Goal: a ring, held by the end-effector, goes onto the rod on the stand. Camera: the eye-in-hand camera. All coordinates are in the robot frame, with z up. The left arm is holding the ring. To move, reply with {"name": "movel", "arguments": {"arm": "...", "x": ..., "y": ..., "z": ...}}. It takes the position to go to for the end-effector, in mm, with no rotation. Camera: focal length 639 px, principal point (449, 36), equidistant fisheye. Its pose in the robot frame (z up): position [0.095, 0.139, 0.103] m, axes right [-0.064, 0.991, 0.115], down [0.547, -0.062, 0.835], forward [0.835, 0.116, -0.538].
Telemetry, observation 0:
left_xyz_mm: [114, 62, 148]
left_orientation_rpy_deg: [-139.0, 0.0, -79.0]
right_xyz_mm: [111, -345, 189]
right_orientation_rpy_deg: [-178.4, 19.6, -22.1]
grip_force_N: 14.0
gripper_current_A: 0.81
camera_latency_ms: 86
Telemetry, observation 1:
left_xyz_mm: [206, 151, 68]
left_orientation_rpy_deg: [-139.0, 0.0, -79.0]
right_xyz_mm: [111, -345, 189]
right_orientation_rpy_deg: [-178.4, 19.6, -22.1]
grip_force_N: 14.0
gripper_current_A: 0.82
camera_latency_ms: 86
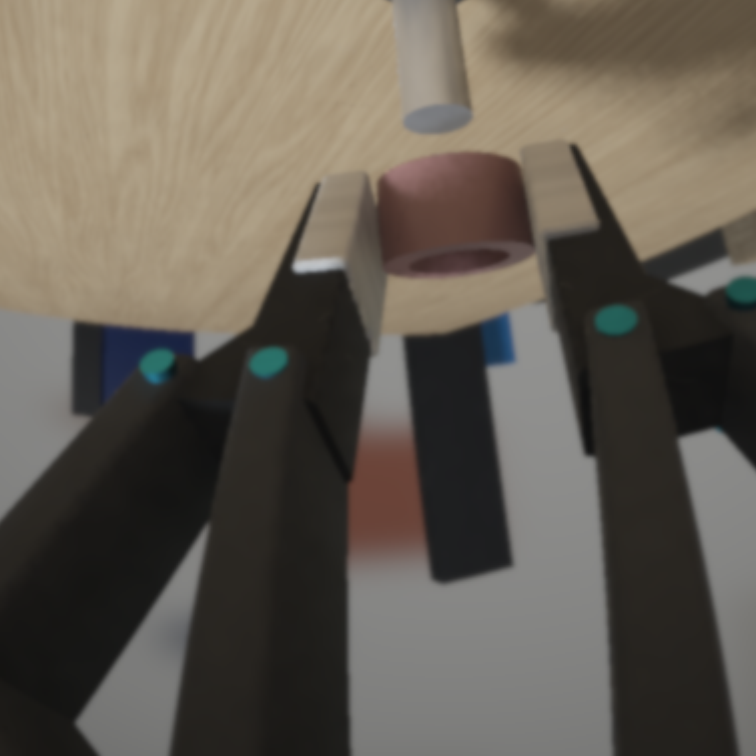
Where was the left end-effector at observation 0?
[114, 62, 148]

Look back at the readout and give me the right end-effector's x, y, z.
[111, -345, 189]

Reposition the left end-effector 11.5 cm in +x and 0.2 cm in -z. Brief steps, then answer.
Now at [206, 151, 68]
Move by [115, 0, -2]
x: 206 + 115 = 321
y: 151 + 0 = 151
z: 68 - 2 = 66
Answer: {"name": "movel", "arguments": {"arm": "left", "x": 321, "y": 151, "z": 66}}

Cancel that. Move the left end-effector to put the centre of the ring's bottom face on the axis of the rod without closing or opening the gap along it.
{"name": "movel", "arguments": {"arm": "left", "x": 205, "y": 150, "z": 68}}
